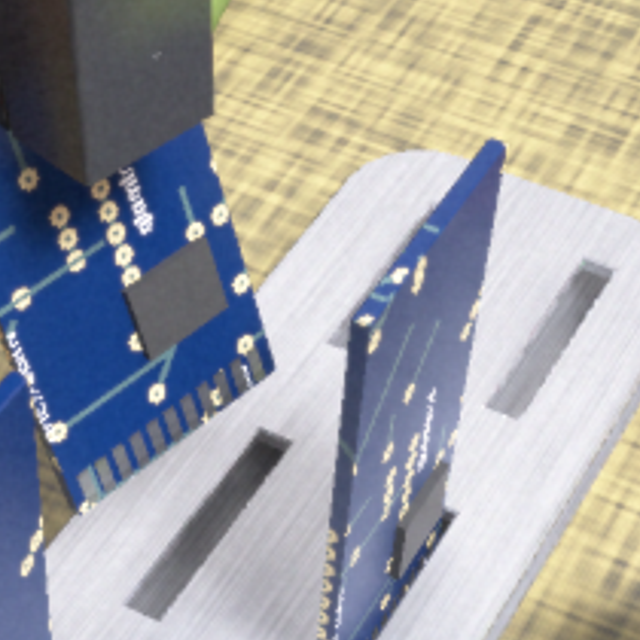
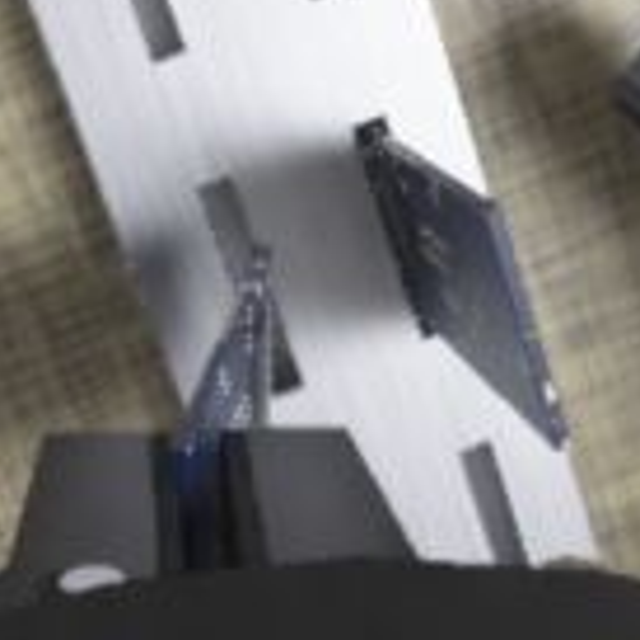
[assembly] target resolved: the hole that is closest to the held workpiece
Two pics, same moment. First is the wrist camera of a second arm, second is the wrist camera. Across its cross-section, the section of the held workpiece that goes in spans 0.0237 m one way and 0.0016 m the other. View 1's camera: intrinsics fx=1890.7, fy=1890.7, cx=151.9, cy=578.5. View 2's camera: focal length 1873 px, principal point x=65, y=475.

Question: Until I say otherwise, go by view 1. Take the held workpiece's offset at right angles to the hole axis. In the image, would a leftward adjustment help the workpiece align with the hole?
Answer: No

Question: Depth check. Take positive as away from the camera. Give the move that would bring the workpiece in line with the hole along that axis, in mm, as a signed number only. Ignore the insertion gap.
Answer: +1.6

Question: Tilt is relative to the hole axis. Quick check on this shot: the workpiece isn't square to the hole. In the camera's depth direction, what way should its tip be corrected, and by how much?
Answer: Away from the camera, 9°

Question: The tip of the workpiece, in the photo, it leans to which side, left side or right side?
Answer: right

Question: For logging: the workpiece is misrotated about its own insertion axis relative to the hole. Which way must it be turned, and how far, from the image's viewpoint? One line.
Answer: counterclockwise 19 degrees

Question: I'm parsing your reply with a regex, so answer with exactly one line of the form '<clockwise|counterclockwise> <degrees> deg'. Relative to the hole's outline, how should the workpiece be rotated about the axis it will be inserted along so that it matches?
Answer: counterclockwise 19 deg

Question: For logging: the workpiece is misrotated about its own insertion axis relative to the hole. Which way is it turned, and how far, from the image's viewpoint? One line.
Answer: clockwise 19 degrees
